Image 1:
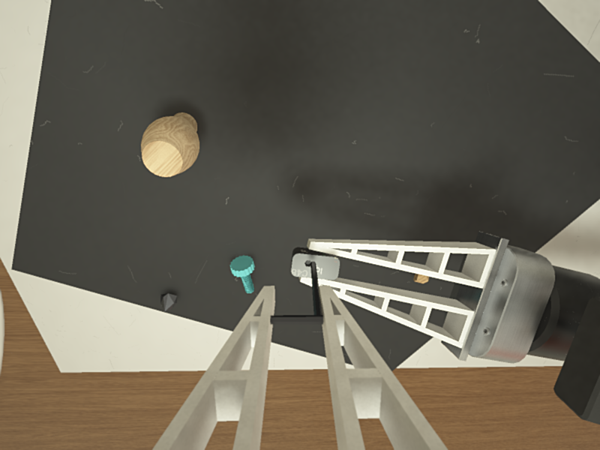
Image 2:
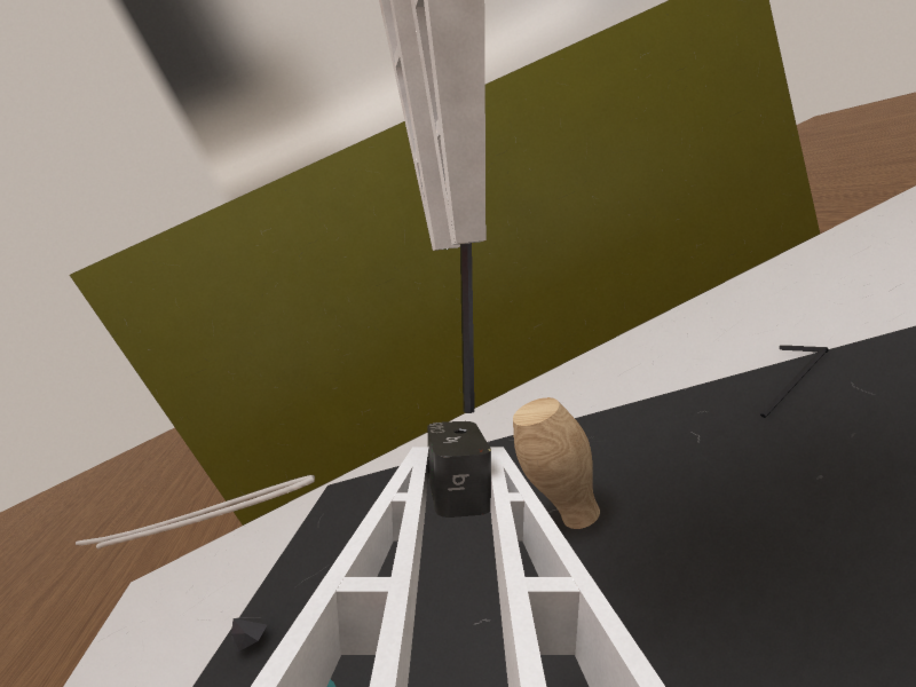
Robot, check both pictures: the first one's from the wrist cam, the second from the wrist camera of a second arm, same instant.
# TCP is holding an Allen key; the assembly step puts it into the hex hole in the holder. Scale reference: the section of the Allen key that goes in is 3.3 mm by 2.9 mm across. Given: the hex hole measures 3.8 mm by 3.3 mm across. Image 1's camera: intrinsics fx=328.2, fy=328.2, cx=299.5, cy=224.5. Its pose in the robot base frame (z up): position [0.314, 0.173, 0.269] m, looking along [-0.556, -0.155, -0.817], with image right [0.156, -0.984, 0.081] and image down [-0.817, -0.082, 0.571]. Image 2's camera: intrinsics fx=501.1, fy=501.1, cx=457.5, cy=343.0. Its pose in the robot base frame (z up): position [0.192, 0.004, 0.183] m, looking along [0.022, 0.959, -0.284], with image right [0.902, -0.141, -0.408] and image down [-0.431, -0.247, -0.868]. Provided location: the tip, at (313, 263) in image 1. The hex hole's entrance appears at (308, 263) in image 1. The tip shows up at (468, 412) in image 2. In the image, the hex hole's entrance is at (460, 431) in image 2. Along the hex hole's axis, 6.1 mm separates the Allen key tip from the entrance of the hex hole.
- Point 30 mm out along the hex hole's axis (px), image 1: (311, 280)
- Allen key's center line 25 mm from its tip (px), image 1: (314, 277)
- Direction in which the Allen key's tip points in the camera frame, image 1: [0.01, -0.17, 0.99]
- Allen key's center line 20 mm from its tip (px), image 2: (467, 341)
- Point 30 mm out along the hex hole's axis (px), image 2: (458, 326)
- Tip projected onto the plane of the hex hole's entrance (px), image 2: (469, 433)
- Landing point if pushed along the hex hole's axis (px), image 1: (312, 260)
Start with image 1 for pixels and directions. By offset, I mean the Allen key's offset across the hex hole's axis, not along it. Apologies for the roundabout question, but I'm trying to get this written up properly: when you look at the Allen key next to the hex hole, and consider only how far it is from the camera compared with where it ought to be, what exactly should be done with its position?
Move it farther from the camera
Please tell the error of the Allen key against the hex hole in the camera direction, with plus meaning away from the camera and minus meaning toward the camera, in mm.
-1.3 mm
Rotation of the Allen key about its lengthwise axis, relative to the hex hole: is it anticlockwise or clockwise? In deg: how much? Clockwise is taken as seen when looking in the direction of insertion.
Hard to tell from this view: probably between 2 degrees clockwise and 41 degrees anticlockwise. A closer look or another angle would help.
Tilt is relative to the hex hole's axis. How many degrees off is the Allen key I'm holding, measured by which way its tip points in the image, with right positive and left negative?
2°
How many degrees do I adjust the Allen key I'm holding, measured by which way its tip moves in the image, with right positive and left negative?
-2°
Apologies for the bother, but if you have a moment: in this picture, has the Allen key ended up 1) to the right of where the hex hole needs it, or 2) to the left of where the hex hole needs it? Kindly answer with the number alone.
1
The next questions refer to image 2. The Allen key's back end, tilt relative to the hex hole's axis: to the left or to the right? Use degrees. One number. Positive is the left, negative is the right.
0
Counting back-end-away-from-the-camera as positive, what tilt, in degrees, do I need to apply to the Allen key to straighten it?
-2 degrees
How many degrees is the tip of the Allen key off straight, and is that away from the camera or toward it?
2°, toward the camera
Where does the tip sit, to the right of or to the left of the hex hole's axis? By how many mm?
2.5 mm right
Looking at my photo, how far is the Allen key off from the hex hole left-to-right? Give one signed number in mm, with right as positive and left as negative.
+2.5 mm
